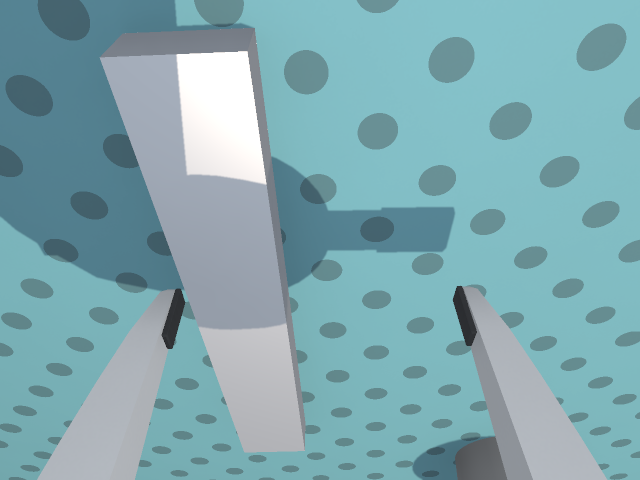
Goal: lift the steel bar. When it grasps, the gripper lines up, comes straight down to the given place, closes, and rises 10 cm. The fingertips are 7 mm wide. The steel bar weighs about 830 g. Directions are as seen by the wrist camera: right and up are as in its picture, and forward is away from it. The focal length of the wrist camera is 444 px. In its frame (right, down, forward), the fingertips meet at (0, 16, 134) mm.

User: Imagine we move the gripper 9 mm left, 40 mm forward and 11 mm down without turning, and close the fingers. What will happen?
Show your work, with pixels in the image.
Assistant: Open fingertips: (192, 310) and (400, 308)
Their height above the table: 4 mm
Way in: clear.
The fingers overlap it by 12 mm from their tips.
Width at the pads: 32 mm
Once gripped, the pads press on it head-on.
Weight: about 830 g
Center of mass: (247, 319), 1 mm horizontally from the middle of where it's gripped
The pads can hold that.
Answer: It's held firmly, and lifts cleanly.
